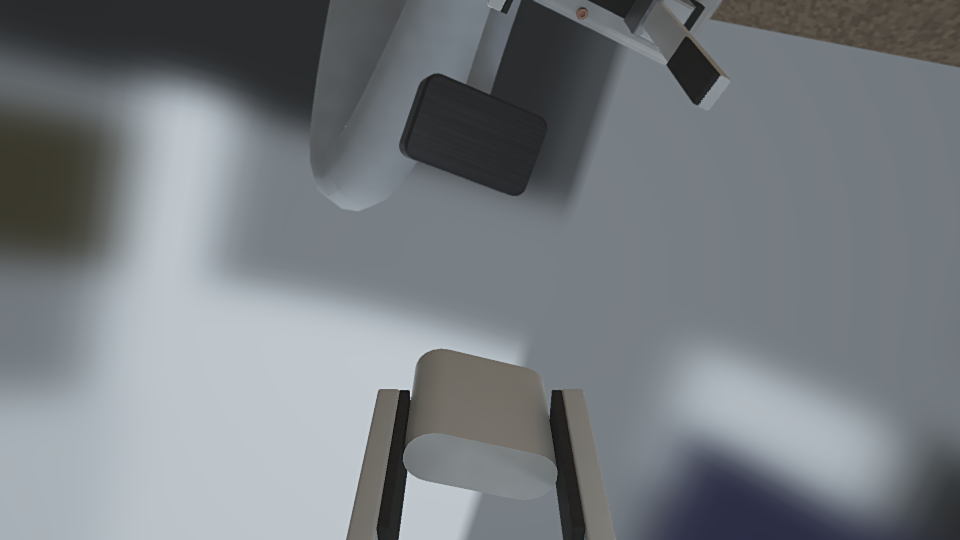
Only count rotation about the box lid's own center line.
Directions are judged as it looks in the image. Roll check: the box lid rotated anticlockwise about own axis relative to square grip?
no
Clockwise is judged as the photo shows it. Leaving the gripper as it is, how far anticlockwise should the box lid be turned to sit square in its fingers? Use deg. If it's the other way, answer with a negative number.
17
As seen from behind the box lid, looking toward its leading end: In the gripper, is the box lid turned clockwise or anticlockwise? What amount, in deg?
clockwise, 17°
